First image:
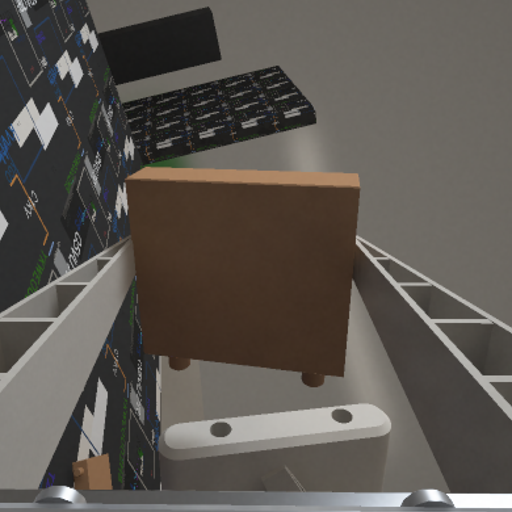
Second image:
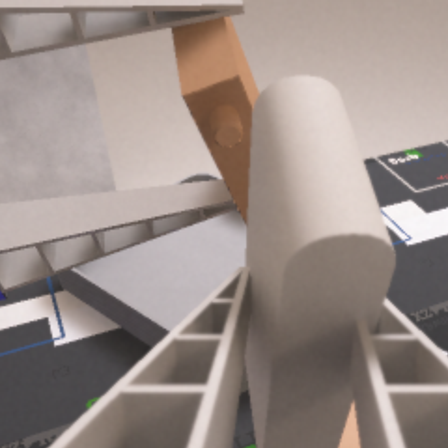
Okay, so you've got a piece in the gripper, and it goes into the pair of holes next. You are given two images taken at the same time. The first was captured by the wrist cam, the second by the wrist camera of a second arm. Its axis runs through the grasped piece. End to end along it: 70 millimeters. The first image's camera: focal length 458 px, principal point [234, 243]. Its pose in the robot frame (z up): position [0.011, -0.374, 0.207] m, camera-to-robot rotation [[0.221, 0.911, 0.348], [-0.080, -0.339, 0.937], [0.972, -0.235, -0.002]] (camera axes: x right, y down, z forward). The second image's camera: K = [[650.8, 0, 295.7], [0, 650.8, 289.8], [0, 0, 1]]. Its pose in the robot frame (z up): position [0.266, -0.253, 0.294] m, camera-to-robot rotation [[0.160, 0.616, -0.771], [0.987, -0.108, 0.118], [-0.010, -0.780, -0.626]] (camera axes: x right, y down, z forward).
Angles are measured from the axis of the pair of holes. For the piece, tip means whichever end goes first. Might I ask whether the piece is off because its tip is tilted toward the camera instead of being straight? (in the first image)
No
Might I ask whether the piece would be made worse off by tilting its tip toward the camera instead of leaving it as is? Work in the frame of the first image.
No
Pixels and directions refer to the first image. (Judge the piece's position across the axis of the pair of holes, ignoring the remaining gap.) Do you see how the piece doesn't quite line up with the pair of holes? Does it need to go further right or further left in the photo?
It needs to go further right.
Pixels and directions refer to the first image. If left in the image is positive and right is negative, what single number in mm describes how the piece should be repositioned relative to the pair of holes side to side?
-14.2 mm
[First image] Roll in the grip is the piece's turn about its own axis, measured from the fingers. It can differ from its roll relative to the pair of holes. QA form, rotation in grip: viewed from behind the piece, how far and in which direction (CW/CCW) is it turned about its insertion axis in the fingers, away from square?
11° CW
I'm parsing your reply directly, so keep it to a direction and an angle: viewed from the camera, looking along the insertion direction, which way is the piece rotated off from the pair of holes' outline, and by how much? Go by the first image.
clockwise 21°
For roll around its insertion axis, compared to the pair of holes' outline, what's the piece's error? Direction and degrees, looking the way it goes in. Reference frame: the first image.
Clockwise 21°
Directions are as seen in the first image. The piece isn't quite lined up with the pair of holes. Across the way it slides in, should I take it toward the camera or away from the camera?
away
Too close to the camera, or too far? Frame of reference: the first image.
Too close.
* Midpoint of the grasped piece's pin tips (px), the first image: [244, 372]
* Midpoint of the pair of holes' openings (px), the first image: [282, 422]
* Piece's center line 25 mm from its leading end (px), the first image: [243, 310]
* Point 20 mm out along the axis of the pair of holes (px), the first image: [284, 378]
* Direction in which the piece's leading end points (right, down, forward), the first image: [0.02, 0.93, 0.38]
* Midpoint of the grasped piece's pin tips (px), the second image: [257, 200]
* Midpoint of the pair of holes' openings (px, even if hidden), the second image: [286, 228]
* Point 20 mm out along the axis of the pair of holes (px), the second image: [275, 173]
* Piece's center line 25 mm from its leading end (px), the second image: [244, 145]
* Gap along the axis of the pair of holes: 26.3 mm
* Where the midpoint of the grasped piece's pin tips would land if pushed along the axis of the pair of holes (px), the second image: [270, 271]
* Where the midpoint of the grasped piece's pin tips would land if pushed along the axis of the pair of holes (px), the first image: [244, 432]
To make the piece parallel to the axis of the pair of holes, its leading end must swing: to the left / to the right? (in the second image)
Left
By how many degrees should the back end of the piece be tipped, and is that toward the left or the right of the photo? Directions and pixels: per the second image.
2°, toward the right.
